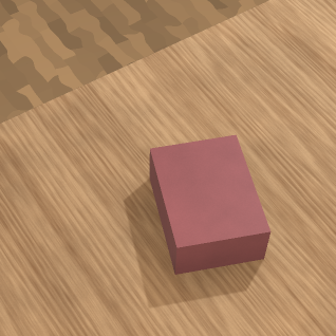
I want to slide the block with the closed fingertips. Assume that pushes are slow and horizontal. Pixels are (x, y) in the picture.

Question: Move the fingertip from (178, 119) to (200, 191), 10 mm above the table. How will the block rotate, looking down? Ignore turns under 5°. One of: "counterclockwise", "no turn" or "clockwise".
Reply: no turn
